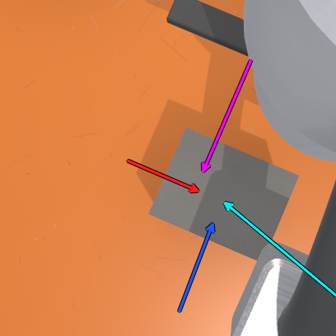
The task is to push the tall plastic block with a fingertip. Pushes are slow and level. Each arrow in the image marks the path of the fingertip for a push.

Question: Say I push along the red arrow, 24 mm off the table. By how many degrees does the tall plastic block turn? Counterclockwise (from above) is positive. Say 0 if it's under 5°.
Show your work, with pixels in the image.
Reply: The push goes from (128, 160) to (197, 190).
In the image, it goes mostly right.
The center of mass is at (222, 199).
The push's line passes through the center of mass.
Pushing right, through the center of mass, slides it with almost no turn.
Answer: 0
